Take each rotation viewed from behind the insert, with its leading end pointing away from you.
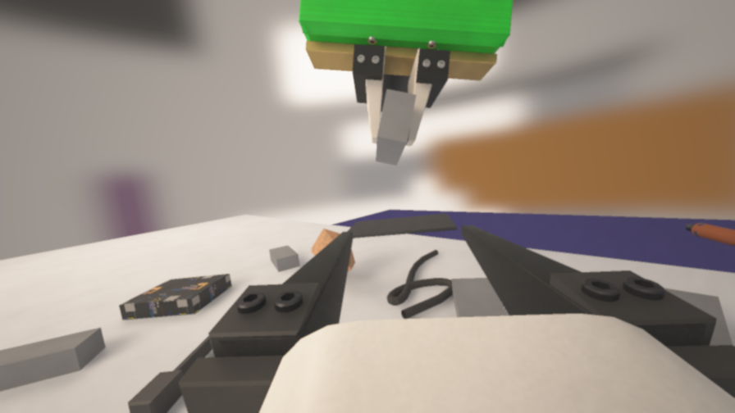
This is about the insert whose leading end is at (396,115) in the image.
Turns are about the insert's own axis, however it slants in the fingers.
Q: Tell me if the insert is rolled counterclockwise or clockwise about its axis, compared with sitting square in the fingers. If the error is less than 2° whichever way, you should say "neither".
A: Counterclockwise
